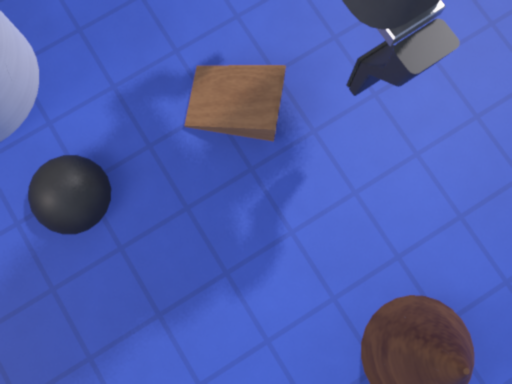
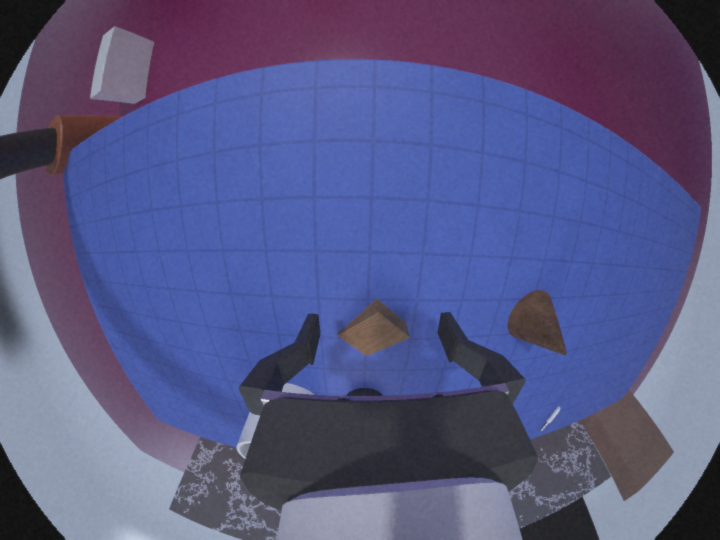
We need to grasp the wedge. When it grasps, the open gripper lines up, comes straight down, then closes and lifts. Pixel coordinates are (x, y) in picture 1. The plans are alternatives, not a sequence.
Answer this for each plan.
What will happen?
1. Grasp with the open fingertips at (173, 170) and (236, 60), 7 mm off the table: It slips out of the fingers as they lift.
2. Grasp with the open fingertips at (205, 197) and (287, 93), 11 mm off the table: A finger hits the wedge on the way in.
